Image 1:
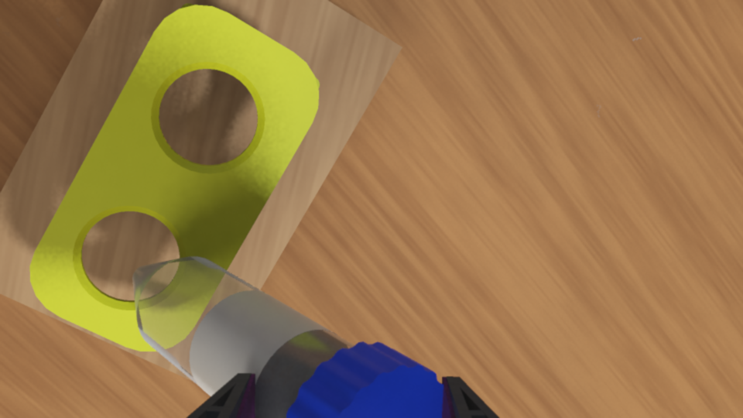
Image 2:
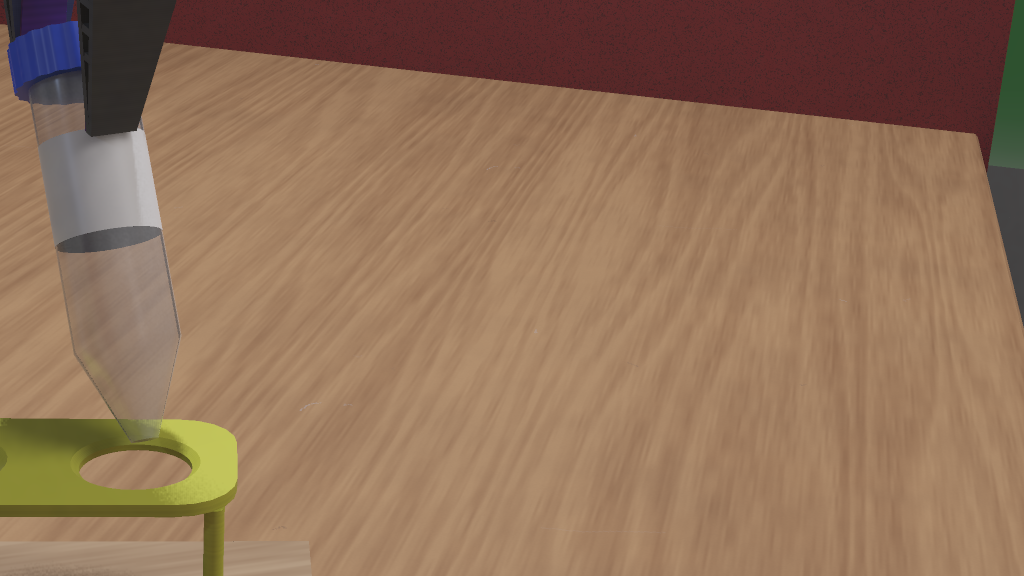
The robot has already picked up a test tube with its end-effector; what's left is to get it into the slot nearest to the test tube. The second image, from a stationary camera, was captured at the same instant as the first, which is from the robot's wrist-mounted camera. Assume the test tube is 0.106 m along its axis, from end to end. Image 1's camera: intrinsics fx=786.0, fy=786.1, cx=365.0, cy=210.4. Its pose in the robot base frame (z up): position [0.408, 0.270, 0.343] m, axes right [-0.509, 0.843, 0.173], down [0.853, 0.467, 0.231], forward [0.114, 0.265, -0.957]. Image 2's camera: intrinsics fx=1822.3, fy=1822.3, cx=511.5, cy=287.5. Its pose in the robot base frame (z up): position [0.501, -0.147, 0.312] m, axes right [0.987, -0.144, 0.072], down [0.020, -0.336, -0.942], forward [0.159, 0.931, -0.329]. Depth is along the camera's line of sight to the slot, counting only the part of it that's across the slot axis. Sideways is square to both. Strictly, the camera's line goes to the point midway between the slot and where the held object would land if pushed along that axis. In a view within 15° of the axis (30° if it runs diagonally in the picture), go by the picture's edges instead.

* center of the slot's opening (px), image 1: (130, 258)
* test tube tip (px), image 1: (143, 276)
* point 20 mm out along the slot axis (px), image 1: (121, 280)
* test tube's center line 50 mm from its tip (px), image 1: (234, 339)
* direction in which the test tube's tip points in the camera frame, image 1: [-0.65, -0.25, 0.72]
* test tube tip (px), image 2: (144, 440)
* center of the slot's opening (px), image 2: (135, 461)
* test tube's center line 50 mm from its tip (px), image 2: (110, 249)
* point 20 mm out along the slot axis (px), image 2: (136, 388)
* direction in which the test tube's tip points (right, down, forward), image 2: [0.20, 0.97, -0.13]
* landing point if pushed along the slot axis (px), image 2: (144, 452)
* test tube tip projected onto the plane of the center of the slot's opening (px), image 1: (144, 272)

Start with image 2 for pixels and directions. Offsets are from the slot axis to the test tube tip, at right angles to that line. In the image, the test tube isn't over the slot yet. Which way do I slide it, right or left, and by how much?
Left, 2 mm

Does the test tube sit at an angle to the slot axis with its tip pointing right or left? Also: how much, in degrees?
right, 10°

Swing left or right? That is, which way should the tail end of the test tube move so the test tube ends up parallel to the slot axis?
right

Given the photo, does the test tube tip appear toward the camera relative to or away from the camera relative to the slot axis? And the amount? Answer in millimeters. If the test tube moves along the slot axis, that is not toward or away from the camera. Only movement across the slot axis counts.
away, 6 mm

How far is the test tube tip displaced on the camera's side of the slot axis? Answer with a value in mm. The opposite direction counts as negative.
-6

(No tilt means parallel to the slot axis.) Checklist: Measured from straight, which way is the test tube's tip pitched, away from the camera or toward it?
The tip is pitched 29° toward the camera.

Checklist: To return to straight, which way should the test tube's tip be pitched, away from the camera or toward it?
The tip should be pitched 29° away from the camera.
